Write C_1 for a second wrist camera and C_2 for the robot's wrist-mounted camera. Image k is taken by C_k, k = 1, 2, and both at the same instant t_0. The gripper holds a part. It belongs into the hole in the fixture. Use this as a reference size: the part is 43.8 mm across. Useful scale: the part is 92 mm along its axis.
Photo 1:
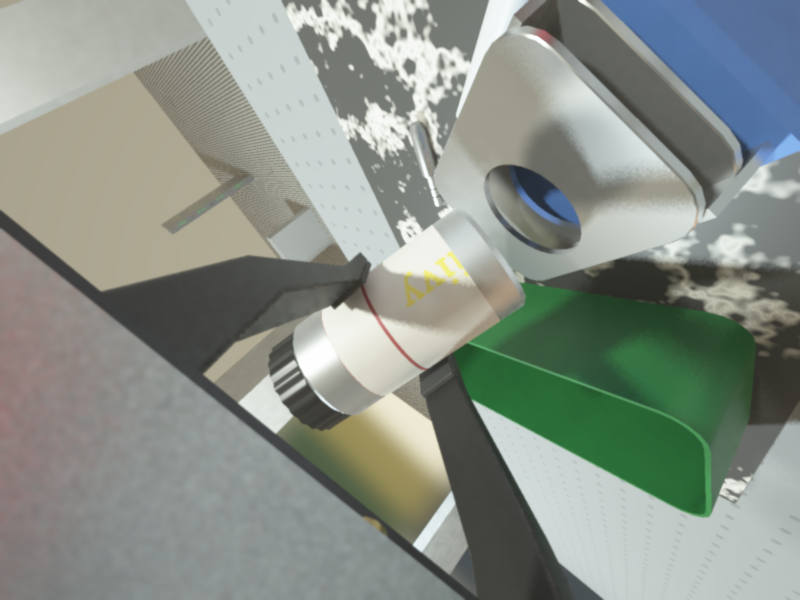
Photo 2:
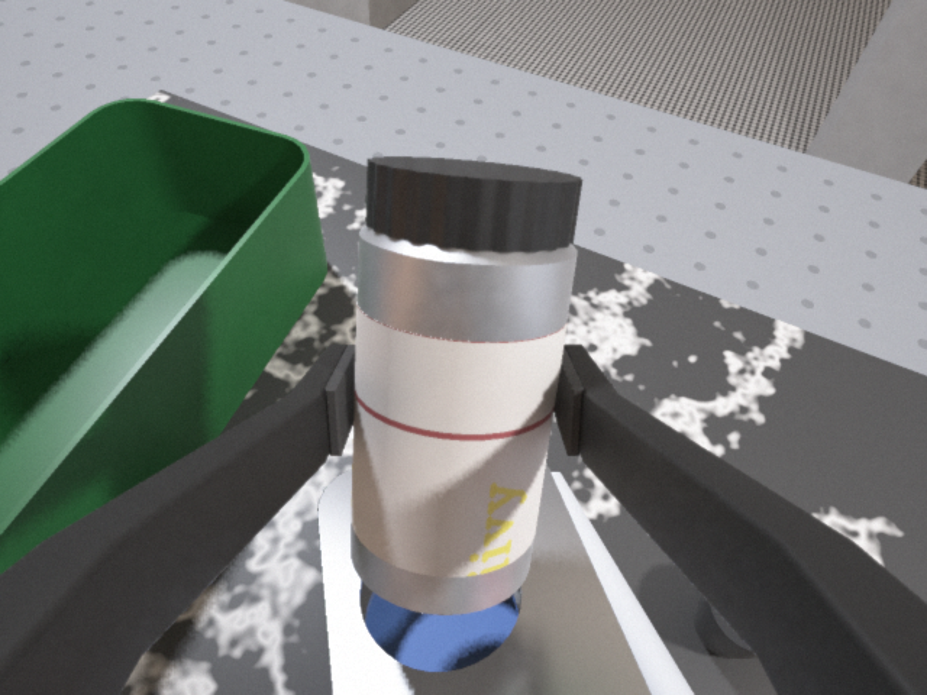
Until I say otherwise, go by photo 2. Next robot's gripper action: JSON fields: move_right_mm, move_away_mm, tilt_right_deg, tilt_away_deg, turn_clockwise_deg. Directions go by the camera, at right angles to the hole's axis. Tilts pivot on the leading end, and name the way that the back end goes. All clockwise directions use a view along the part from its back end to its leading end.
{"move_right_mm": -0.3, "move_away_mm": 5.1, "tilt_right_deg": -6, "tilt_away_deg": -19, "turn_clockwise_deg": 0}
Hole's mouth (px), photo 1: (528,212)
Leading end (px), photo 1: (492,253)
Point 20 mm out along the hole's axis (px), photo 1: (494,247)
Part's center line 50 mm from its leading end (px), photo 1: (385,328)
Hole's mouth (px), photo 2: (440,587)
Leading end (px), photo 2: (440,554)
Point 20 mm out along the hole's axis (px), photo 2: (438,547)
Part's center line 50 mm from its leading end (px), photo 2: (457,366)
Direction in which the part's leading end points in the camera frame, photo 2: [-0.09, 0.93, 0.35]
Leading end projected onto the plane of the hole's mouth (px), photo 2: (442,605)
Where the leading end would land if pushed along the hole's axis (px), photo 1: (535,209)
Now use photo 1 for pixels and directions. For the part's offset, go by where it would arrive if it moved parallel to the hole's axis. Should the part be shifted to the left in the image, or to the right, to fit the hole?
It should be shifted to the left.
